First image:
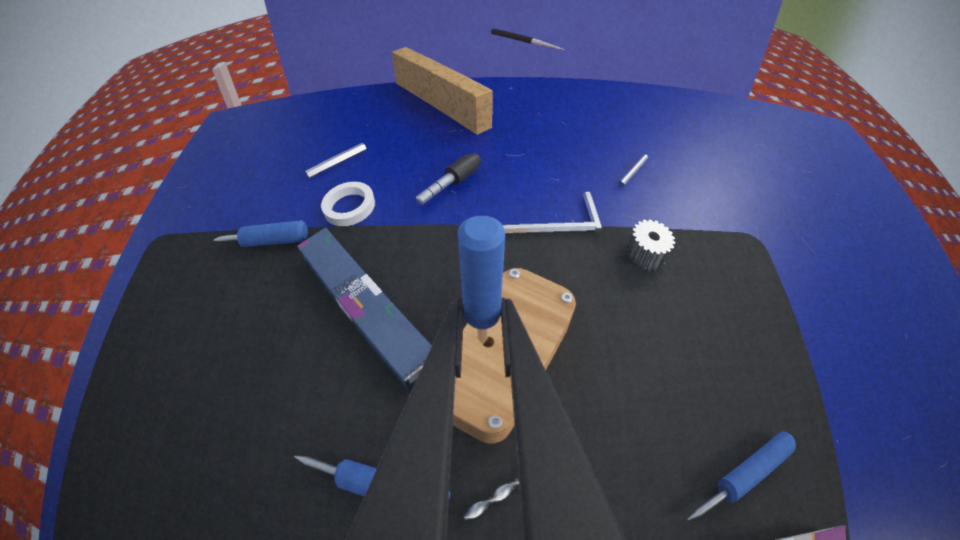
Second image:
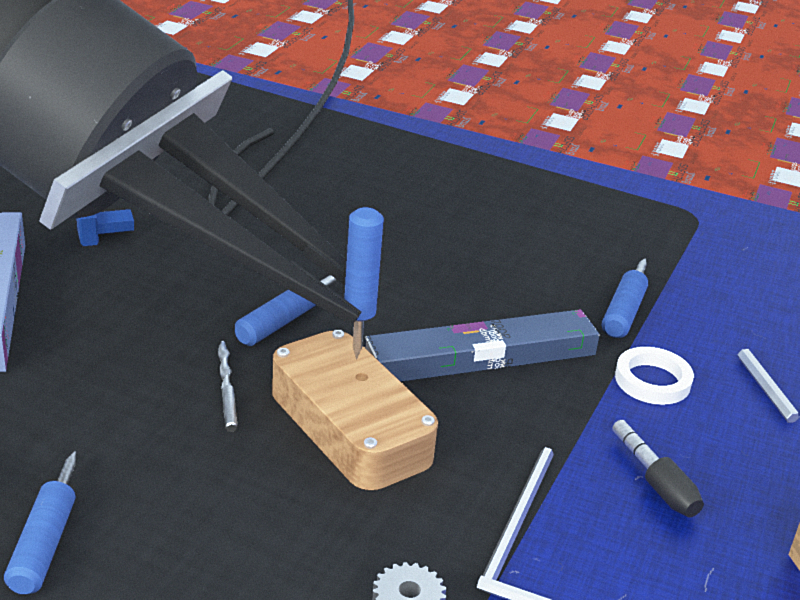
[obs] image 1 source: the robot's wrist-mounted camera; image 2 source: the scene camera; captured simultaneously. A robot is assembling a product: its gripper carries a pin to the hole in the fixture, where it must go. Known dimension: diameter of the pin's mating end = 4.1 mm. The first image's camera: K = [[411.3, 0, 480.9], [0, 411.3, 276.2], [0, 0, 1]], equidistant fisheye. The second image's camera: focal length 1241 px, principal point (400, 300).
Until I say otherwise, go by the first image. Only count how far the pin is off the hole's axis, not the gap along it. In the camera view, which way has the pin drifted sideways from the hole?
To the left
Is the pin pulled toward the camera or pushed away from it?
pulled
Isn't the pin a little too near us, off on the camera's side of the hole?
Yes
